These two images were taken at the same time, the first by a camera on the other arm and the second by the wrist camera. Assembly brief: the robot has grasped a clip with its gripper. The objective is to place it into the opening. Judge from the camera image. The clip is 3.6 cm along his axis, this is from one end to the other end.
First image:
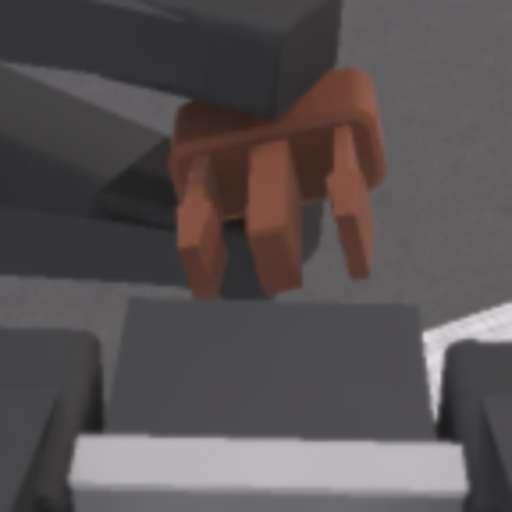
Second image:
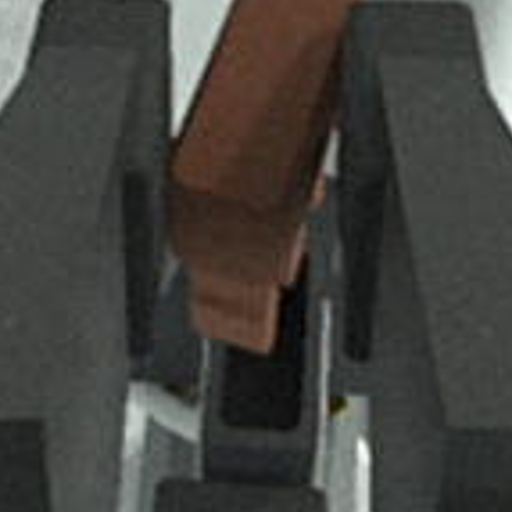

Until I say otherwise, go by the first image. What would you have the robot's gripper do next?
Turn the clip 15° anticlockwise, as seen from its back end. Shift the clip 1.1 mm nearer to the camera. Then guide it straight in.

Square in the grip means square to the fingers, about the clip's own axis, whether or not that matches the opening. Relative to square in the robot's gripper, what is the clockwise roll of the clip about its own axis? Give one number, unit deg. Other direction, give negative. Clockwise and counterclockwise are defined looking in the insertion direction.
17
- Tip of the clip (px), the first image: (274, 262)
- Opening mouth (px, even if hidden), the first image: (272, 361)
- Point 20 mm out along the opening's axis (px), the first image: (275, 254)
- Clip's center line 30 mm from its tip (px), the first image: (278, 139)
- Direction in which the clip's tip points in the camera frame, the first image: [0.02, 0.55, -0.83]
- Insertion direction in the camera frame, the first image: [0.02, 0.55, -0.83]
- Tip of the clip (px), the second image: (259, 260)
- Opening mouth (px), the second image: (266, 334)
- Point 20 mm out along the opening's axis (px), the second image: (270, 261)
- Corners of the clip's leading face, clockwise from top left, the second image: (251, 172), (322, 193), (267, 354), (192, 330)
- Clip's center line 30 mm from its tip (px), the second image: (264, 111)
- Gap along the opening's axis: 20.2 mm
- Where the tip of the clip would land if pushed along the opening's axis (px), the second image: (256, 334)
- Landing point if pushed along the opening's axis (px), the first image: (271, 371)
